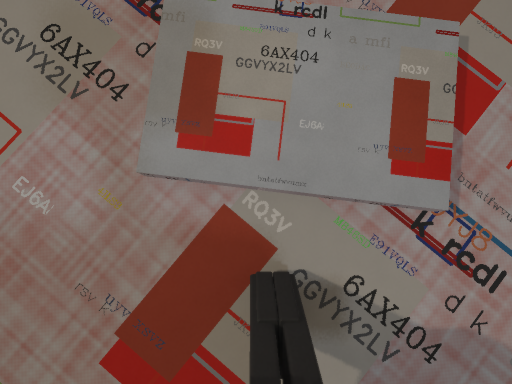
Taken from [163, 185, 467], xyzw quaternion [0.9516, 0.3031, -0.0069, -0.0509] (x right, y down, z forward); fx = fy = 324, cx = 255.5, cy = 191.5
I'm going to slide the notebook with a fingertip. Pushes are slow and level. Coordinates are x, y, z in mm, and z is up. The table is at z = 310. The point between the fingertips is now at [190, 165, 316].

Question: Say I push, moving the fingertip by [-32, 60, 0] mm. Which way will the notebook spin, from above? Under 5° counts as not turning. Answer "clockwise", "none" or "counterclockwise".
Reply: none

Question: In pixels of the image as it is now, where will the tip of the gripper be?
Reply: [290, 150]

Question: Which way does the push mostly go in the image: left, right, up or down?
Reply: up

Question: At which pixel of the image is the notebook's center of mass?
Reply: [301, 99]

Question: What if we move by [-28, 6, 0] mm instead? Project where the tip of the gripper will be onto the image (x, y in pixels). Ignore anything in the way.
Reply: [229, 249]

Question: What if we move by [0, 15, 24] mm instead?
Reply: [298, 277]
